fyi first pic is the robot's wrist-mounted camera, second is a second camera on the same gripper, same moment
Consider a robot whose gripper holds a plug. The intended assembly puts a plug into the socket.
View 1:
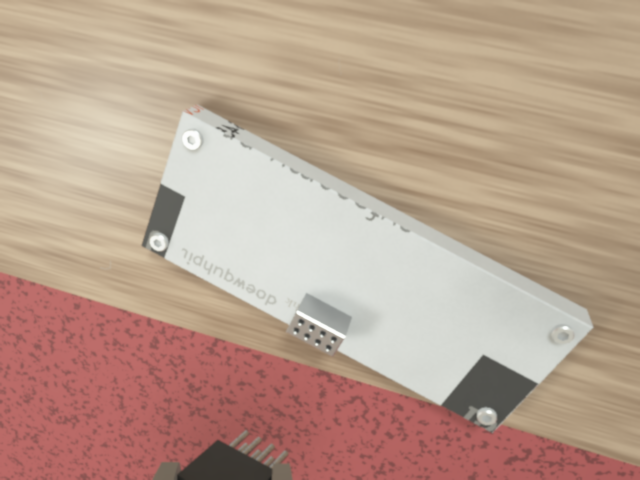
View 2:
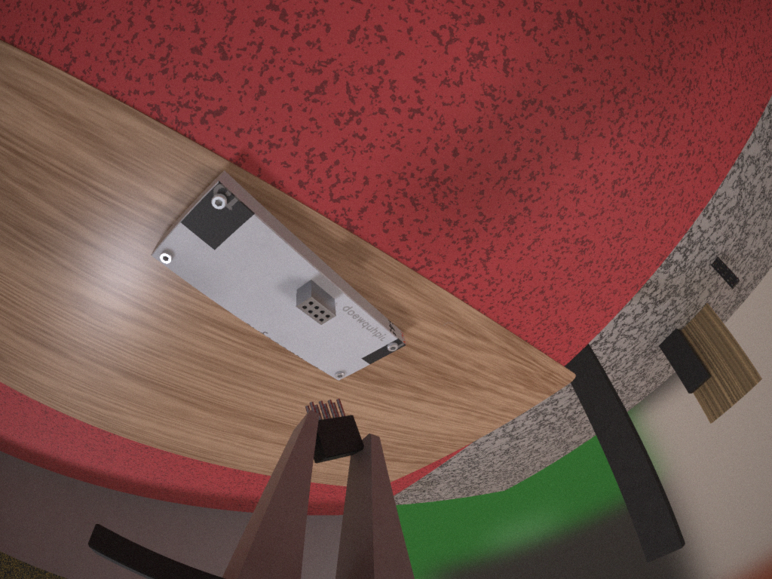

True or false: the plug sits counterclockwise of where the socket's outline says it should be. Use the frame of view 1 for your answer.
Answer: True.
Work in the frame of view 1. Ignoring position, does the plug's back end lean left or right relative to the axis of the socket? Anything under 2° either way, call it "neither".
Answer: left
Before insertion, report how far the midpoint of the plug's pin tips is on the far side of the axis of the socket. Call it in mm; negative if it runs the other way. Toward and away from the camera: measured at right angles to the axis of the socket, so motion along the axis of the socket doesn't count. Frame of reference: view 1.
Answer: 0.7
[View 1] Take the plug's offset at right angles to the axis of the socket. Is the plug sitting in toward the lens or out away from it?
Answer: out
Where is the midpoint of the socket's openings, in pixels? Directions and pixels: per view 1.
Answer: (314, 335)
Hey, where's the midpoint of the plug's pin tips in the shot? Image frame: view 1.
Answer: (265, 449)
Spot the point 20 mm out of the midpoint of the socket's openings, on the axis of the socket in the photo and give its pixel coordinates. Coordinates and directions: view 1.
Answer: (296, 380)
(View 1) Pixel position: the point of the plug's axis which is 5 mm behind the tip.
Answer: (251, 463)
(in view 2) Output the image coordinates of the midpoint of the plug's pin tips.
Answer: (322, 402)
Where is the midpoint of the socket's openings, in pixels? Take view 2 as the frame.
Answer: (316, 312)
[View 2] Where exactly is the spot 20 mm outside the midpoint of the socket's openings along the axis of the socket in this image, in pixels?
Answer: (317, 350)
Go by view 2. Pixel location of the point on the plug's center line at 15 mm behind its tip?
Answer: (336, 444)
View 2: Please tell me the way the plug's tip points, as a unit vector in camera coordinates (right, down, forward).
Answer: [-0.35, -0.80, 0.49]
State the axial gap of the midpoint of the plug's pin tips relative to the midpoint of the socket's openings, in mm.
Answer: 42.8 mm
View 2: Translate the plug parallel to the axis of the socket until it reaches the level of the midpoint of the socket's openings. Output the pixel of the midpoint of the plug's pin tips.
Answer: (317, 311)
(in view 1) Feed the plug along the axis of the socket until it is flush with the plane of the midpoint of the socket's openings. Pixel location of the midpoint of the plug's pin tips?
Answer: (313, 336)
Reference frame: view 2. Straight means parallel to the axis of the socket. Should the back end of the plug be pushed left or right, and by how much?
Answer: Left, 13°
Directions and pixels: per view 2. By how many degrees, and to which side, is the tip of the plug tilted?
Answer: 13° to the left
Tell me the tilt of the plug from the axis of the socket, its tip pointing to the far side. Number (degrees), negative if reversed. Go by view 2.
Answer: -13
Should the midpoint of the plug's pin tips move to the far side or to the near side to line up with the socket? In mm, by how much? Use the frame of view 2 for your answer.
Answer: far side, 0.3 mm
